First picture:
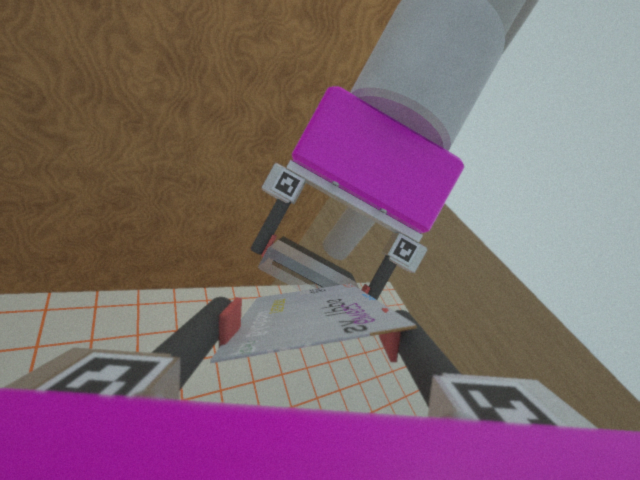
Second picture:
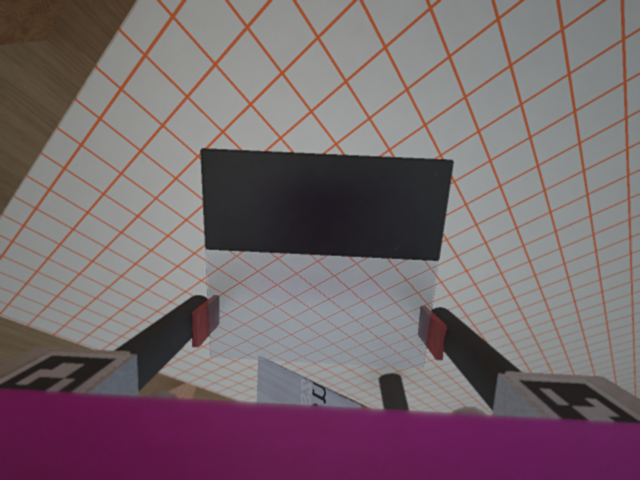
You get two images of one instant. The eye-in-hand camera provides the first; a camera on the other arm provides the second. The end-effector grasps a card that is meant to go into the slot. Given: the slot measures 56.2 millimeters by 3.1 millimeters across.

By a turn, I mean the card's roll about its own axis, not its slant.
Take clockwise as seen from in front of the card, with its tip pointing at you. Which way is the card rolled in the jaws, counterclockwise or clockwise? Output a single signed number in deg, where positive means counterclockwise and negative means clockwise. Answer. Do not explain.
-12
